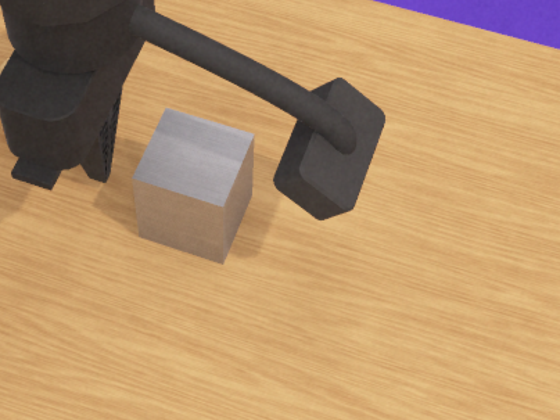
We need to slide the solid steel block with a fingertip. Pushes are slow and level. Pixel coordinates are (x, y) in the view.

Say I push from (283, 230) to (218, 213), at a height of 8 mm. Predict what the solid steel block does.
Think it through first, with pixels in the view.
In the view, it goes mostly left.
The center of mass is at (195, 187). Projected to the push's height, it's at (195, 208).
The push's line passes through the center of mass.
Pushing left, through the center of mass, slides it with almost no turn.
Answer: It slides along with almost no turn.
